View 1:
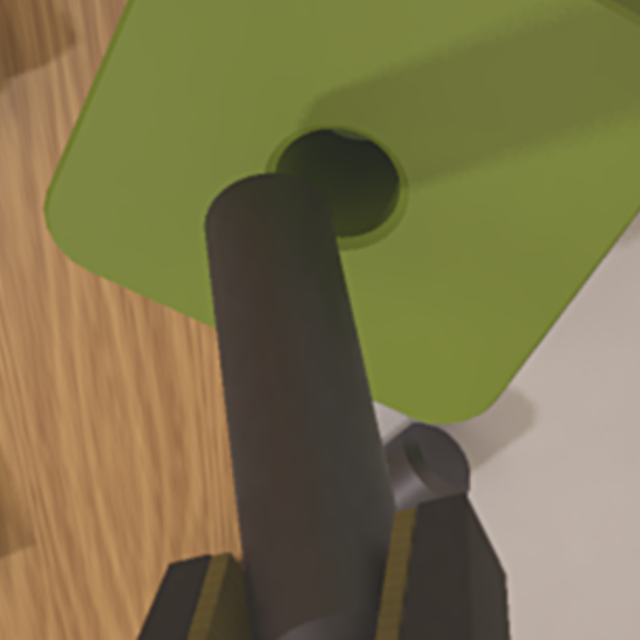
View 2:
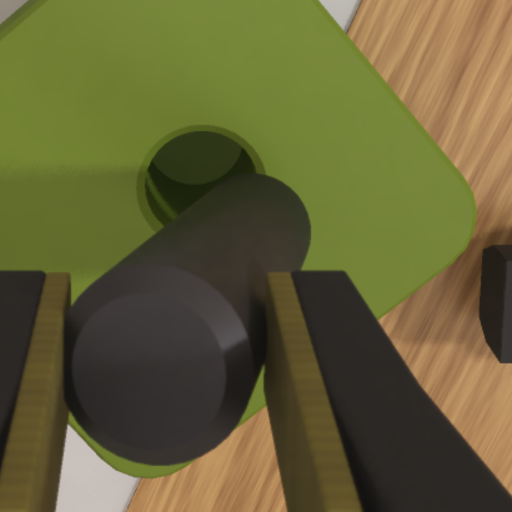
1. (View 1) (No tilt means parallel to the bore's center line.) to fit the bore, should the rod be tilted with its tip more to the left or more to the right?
right
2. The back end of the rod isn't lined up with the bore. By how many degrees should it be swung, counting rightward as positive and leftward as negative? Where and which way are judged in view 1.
-15.8°
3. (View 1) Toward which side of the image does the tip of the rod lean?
Left
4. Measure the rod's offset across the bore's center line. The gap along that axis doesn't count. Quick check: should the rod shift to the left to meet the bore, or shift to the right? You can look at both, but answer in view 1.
It should shift to the right.
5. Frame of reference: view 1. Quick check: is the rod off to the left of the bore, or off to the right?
It's off to the left.
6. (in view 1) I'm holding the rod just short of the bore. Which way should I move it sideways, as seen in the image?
Right.
